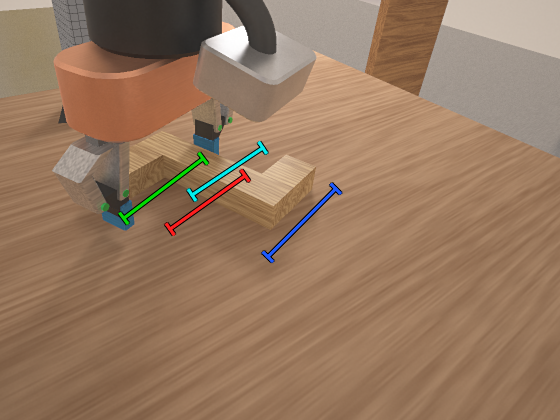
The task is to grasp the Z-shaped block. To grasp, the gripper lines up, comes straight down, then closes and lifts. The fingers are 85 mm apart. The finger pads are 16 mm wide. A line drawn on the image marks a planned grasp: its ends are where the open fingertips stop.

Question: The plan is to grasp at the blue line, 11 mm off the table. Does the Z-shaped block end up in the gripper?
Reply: No
